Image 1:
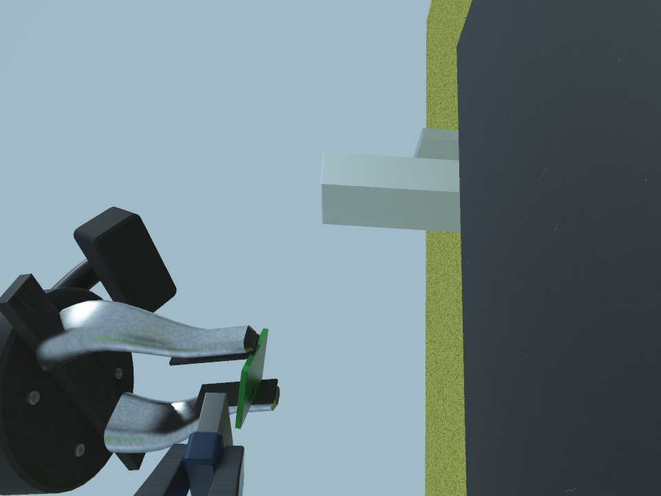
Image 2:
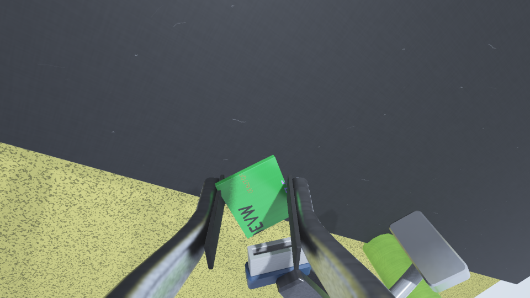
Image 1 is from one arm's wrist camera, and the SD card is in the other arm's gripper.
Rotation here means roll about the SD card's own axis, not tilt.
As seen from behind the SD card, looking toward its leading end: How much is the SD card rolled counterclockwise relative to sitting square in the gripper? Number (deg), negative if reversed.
19
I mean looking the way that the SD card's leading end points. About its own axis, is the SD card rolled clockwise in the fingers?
No
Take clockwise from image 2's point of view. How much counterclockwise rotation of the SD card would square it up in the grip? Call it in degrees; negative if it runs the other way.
-19
